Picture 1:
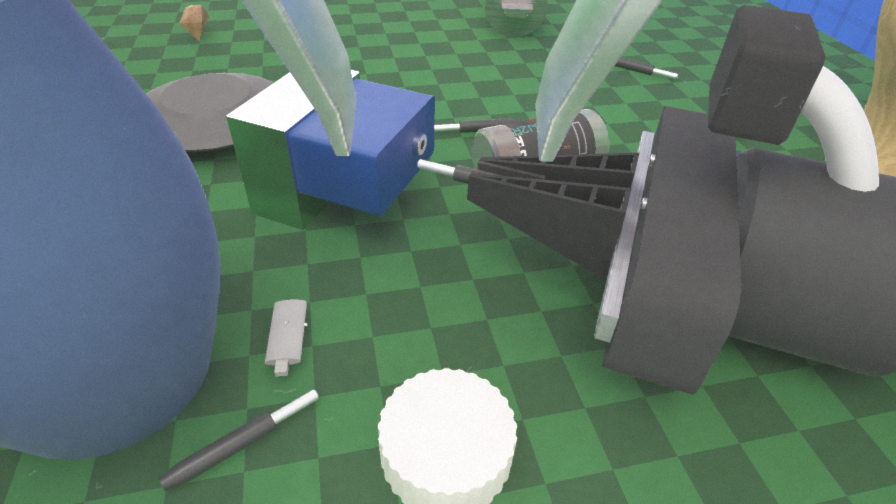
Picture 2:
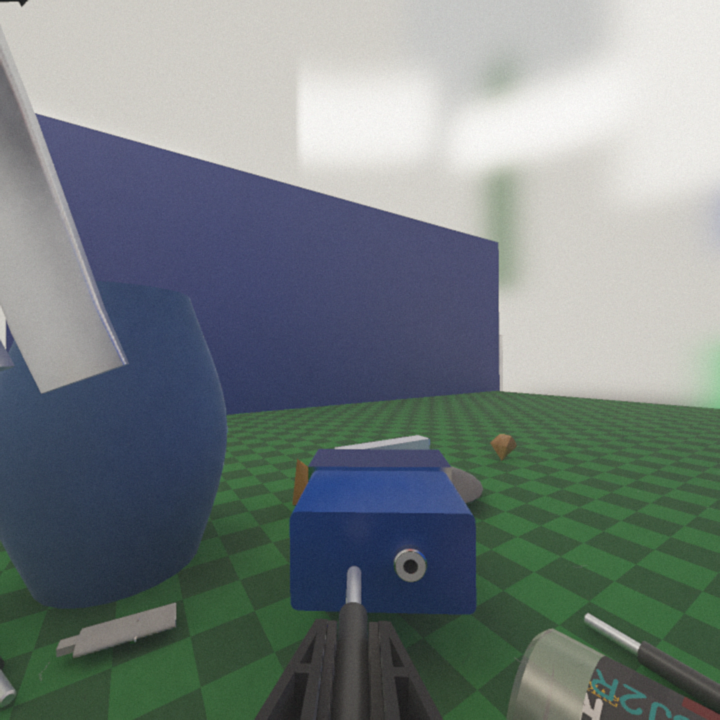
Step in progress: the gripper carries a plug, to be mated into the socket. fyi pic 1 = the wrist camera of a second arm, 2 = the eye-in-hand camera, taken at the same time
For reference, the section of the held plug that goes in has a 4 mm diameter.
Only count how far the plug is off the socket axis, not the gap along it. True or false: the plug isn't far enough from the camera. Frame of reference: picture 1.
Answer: True
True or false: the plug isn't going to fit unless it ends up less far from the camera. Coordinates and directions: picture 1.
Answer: False
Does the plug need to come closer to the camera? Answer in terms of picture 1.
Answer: No.
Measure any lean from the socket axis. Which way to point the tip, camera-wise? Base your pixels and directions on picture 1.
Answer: Away from the camera.
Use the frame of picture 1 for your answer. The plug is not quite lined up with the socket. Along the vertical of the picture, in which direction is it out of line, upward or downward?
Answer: Downward
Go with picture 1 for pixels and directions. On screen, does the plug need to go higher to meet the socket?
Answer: Yes
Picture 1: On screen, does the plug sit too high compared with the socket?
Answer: No
